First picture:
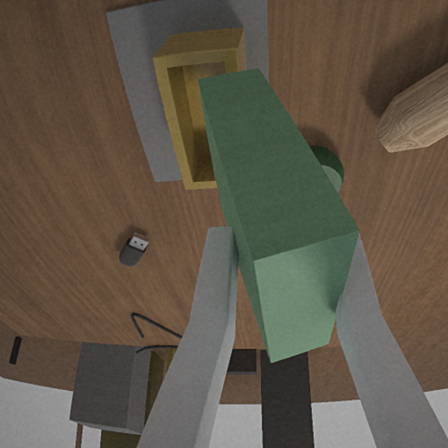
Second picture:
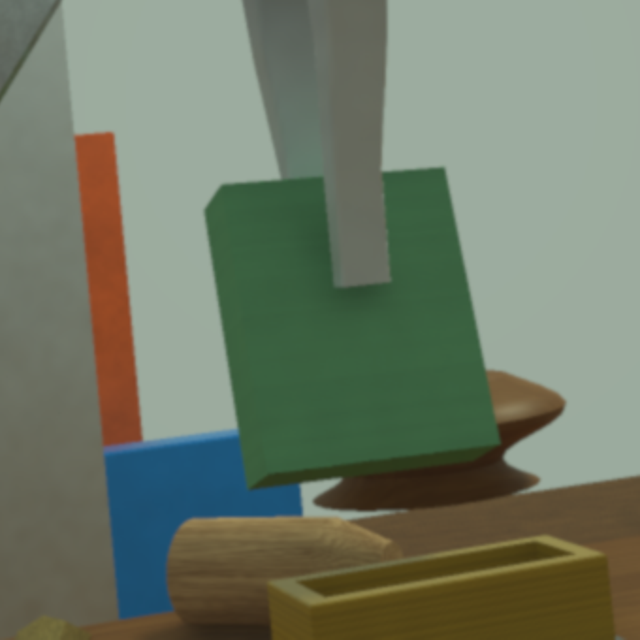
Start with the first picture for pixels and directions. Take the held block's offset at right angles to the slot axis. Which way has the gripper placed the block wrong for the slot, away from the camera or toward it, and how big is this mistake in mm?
Toward the camera, 11.3 mm.

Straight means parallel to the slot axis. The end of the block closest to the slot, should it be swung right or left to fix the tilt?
It should be swung right.

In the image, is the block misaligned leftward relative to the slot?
No
